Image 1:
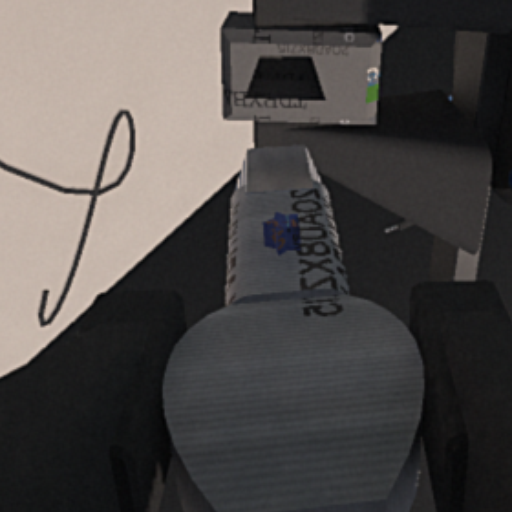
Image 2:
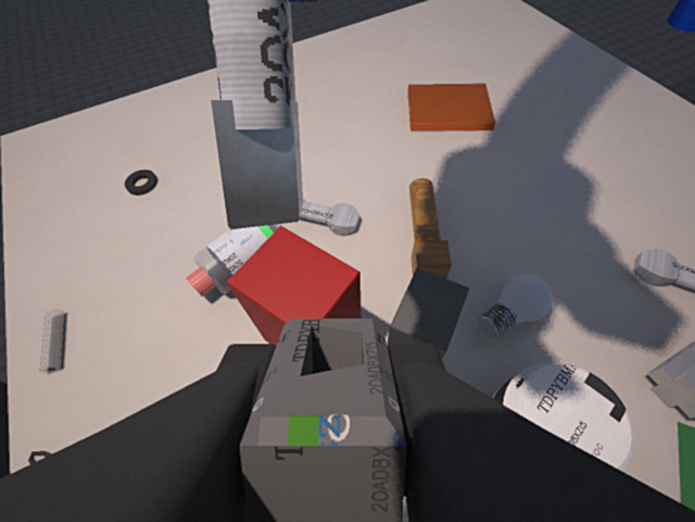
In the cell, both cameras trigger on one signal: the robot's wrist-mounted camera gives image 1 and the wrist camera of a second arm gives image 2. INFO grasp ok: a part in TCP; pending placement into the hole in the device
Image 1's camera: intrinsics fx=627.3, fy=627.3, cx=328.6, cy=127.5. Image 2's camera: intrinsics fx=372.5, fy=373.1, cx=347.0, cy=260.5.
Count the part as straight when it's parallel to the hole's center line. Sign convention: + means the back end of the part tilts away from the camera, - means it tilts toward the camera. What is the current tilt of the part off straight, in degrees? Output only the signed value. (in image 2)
-5

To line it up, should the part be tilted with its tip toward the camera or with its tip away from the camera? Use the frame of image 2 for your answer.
Tilt it 5° with its tip toward the camera.

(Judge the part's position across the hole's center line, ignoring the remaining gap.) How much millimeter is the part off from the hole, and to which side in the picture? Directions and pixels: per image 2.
8.5 mm to the left

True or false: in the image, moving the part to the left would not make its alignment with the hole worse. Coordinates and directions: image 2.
False

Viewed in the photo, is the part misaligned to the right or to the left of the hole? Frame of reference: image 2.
Left

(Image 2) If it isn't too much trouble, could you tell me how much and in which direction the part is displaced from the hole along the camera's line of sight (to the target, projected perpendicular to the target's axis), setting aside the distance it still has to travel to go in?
1.4 mm away from the camera
